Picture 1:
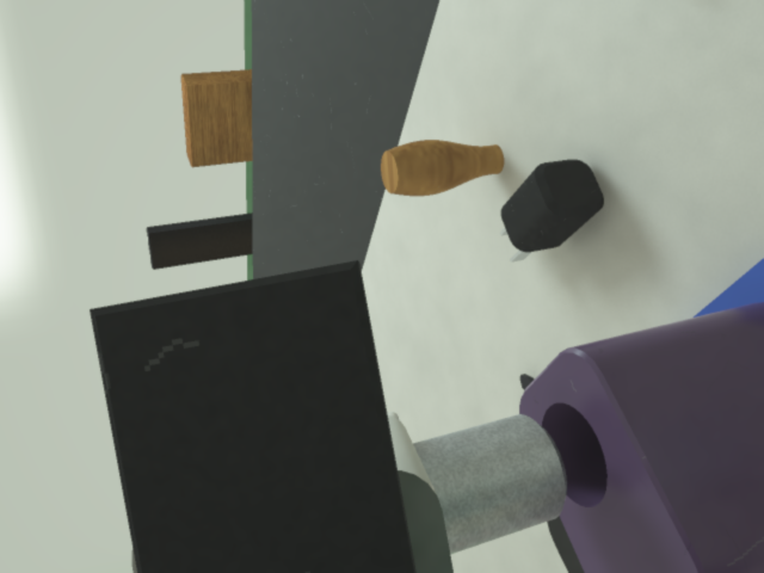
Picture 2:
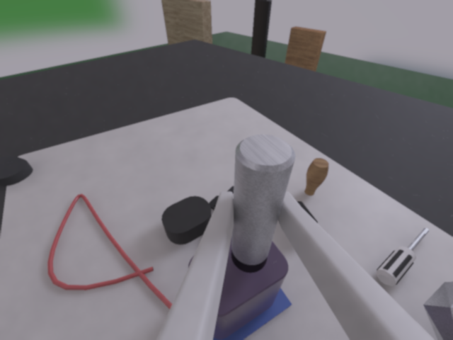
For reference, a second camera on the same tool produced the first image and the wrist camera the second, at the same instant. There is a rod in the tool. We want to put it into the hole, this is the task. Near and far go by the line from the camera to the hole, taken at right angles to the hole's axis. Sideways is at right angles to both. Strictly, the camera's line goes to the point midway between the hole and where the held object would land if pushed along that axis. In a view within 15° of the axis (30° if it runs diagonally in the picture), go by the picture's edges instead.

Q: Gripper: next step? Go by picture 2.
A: It's lined up and straight, so guide it straight in.
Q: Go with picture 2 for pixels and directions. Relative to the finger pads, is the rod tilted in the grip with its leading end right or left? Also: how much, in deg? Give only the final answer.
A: 0°
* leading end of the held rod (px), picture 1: [539, 464]
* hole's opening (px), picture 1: [572, 454]
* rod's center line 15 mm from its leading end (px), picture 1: [488, 480]
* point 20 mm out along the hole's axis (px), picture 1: [506, 474]
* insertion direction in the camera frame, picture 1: [0.92, -0.17, 0.35]
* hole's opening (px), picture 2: [249, 254]
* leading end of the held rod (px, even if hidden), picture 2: [250, 247]
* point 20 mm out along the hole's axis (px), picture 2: [251, 240]
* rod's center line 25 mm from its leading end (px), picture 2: [253, 228]
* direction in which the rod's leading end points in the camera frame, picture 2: [0.00, 0.74, 0.68]
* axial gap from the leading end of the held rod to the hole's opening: 10.2 mm
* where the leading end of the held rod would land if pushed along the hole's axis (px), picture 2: [249, 254]
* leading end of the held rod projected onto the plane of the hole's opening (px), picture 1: [572, 454]
